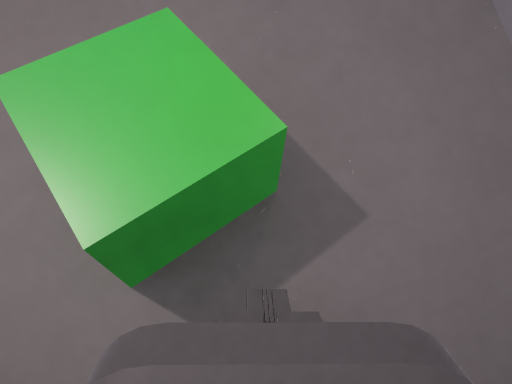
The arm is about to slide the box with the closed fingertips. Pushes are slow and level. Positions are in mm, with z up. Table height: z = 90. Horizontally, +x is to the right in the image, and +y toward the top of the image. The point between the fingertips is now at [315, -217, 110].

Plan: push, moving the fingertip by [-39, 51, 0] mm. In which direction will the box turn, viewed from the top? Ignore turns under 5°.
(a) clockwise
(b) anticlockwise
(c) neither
c

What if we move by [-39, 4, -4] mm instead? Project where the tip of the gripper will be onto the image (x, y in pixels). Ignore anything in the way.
[185, 291]

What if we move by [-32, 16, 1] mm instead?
[200, 266]

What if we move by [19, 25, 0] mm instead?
[301, 250]
